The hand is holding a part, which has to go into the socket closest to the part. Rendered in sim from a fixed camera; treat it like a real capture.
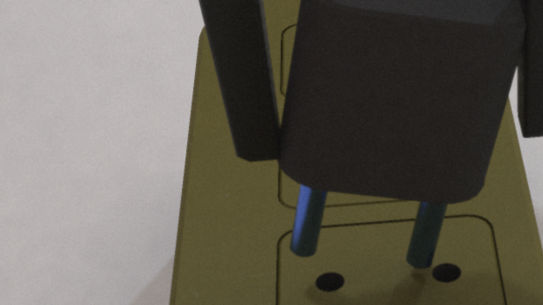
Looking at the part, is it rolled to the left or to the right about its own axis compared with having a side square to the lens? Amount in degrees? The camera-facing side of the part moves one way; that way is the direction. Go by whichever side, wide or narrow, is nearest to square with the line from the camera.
Right, 11°
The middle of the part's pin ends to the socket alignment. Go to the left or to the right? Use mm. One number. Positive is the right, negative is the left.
4
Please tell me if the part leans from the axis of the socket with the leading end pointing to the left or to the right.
Left
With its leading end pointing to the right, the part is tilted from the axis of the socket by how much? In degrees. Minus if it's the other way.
-14
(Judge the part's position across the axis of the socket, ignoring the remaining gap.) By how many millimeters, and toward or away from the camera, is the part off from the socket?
1 mm away from the camera.
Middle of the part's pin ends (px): (360, 256)
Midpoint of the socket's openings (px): (388, 277)
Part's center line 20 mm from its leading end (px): (383, 156)
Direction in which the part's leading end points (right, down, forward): [-0.17, 0.77, 0.62]
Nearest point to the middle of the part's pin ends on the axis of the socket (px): (386, 259)
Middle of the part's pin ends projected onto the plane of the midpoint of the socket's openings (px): (362, 274)
